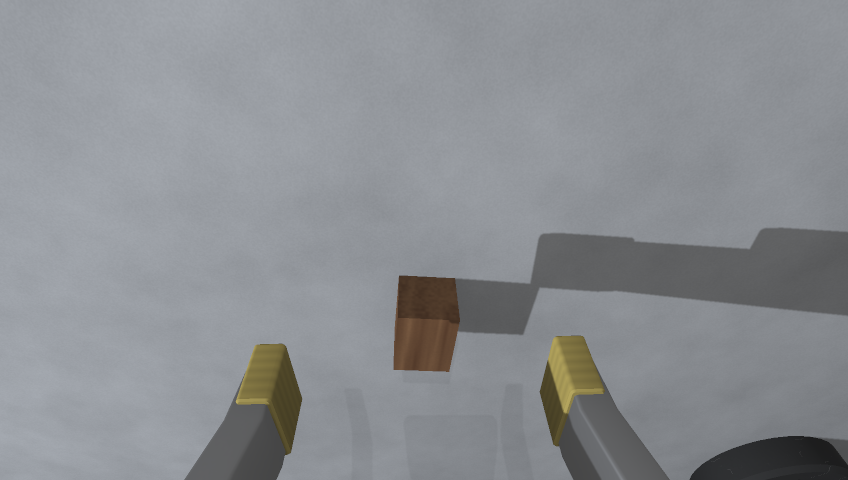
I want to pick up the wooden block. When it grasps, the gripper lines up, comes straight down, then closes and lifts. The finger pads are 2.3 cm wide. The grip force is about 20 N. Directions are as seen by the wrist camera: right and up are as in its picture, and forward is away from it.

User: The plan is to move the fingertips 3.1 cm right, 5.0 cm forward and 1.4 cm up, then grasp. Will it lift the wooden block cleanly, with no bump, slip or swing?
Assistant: No.

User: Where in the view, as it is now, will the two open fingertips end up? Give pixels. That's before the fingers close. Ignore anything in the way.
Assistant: (409, 299) and (589, 294)

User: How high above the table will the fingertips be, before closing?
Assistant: 1.1 cm

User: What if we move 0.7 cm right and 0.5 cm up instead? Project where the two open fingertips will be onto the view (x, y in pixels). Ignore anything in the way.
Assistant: (320, 356) and (570, 349)

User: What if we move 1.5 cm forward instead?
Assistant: (308, 358) and (532, 352)

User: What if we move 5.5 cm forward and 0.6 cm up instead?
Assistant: (334, 318) and (508, 313)

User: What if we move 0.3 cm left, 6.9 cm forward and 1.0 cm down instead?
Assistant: (333, 348) and (495, 343)

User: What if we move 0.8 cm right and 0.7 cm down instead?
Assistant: (323, 397) and (573, 390)

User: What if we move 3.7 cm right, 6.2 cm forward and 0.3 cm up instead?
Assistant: (426, 322) and (593, 318)

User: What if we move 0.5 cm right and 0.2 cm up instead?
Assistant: (312, 365) and (562, 358)
